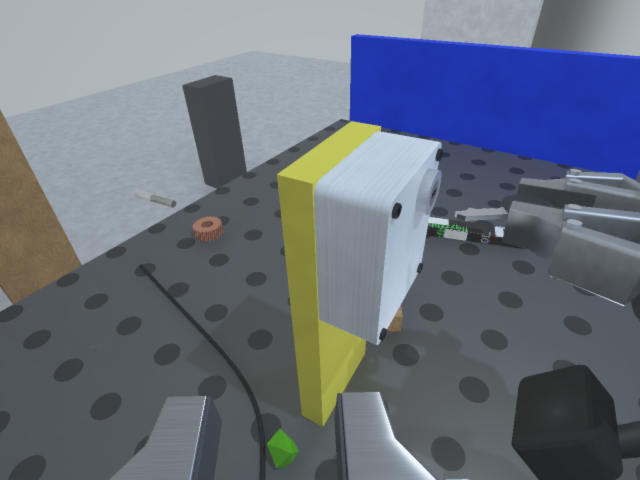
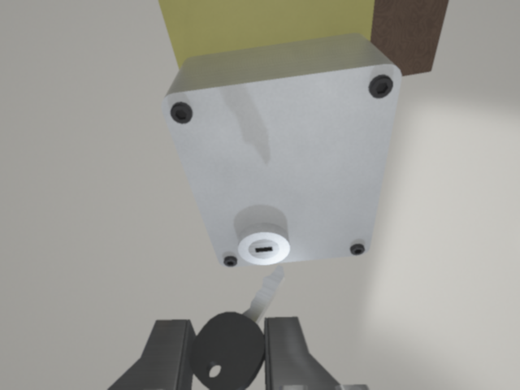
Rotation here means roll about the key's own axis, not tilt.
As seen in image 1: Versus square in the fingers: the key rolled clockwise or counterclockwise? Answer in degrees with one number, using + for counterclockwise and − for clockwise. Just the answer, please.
-11
